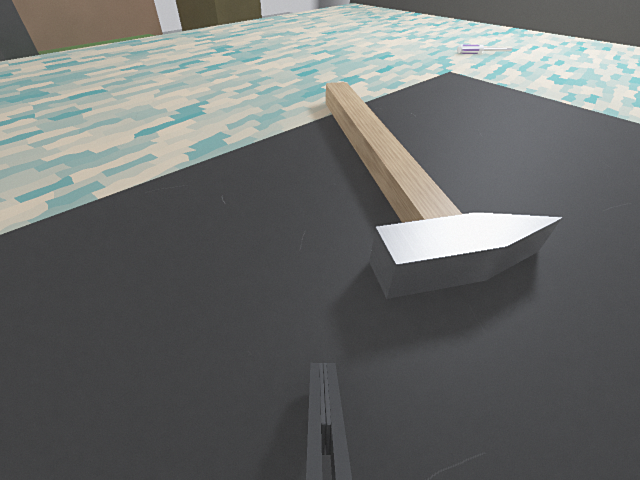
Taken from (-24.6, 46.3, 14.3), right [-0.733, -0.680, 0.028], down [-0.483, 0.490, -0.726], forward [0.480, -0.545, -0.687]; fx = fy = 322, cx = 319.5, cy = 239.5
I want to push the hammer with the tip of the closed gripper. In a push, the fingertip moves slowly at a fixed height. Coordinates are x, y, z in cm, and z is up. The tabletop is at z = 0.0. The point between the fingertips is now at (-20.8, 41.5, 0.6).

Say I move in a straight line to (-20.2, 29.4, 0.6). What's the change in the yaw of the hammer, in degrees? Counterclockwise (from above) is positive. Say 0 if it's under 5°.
0

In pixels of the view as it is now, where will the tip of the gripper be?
(442, 231)
